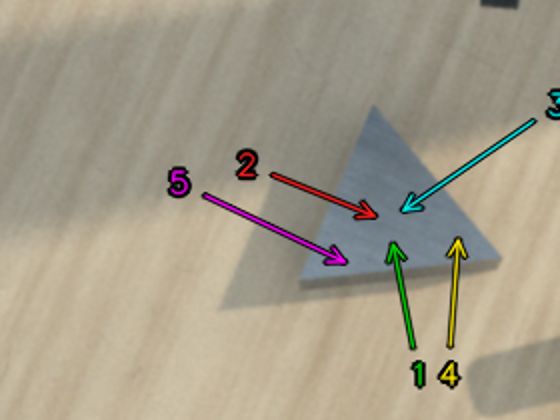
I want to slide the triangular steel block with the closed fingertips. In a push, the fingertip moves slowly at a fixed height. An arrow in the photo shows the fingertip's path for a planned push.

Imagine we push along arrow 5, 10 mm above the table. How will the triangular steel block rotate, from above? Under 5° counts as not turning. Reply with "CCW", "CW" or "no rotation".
CCW

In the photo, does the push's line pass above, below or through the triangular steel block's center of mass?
Below it

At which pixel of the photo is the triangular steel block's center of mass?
[390, 219]

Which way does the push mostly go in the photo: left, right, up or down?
right

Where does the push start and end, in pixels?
From [204, 195] to [344, 261]
